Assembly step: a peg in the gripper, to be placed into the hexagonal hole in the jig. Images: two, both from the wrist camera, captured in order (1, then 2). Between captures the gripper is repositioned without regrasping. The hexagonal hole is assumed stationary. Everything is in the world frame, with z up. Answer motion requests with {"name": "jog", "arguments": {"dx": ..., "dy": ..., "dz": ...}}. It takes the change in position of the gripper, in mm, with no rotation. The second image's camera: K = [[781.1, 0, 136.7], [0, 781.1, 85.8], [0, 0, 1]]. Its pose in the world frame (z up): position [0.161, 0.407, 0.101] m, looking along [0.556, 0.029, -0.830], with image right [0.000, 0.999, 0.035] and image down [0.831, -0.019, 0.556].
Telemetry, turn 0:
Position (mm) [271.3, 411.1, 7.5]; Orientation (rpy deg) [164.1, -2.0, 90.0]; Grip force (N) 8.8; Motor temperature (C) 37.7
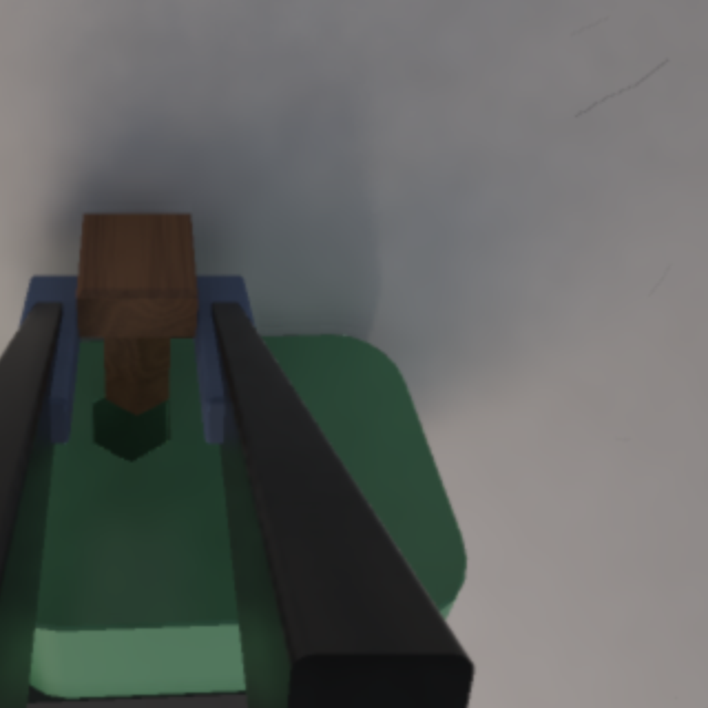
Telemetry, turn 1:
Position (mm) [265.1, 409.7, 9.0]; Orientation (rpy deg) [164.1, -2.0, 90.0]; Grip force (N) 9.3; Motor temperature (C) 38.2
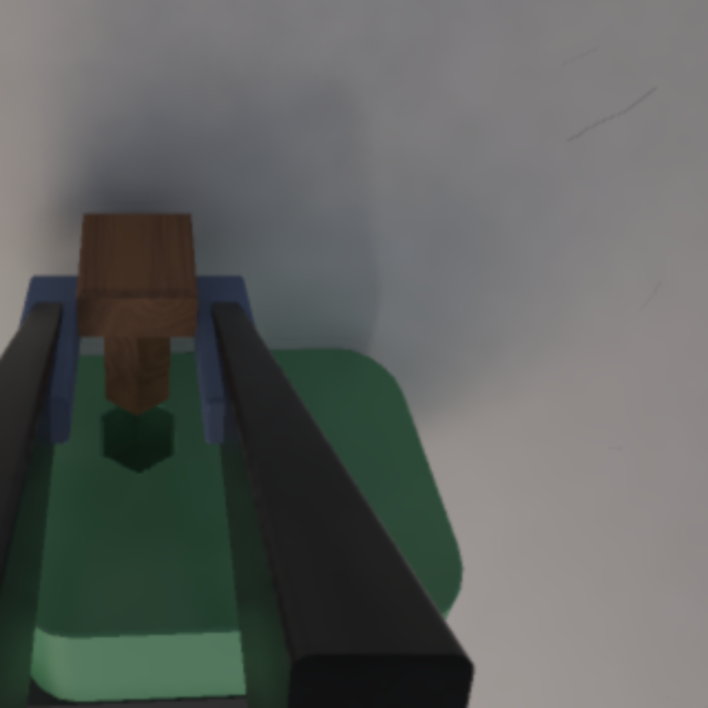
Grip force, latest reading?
9.3 N
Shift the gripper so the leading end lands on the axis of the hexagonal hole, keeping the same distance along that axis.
{"name": "jog", "arguments": {"dx": 0.0, "dy": 0.0, "dz": 5.8}}
